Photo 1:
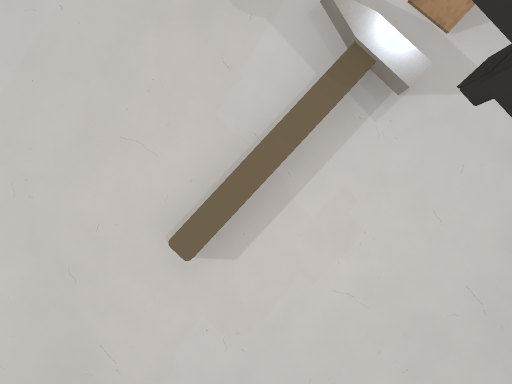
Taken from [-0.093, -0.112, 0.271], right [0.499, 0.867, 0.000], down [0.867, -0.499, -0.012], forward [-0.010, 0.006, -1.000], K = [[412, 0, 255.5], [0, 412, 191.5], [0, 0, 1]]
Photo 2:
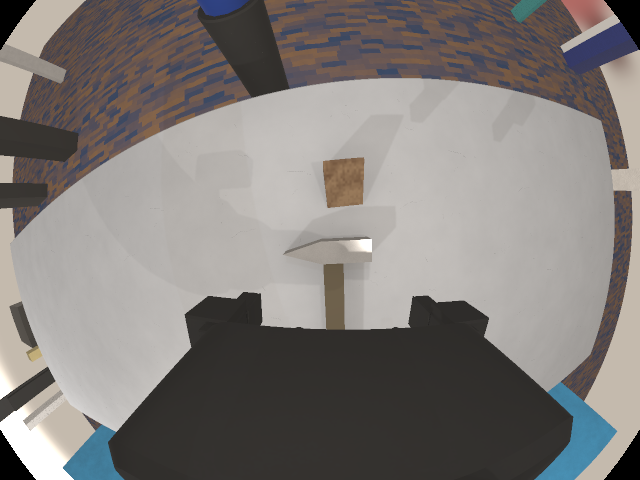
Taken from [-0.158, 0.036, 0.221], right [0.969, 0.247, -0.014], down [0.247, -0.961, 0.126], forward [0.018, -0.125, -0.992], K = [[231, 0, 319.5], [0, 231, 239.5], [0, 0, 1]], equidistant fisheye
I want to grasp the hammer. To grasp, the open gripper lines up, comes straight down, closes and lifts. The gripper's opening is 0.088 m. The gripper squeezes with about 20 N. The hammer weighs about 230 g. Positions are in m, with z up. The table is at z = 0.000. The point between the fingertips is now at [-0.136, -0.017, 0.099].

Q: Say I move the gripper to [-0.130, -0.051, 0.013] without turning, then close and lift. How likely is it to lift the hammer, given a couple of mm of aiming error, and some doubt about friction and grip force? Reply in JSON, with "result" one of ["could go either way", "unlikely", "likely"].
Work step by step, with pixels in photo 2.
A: Open fingertips: [283, 304] and [373, 306]
Their height above the table: 0.013 m
Way in: clear.
The fingers overlap it by 0.003 m from their tips.
Width at the pads: 0.018 m
Once gripped, the pads press on it head-on.
Weight: about 230 g
Center of mass: [335, 263], 0.043 m horizontally from the middle of where it's gripped
The pads can hold that.
Answer: {"result": "likely"}
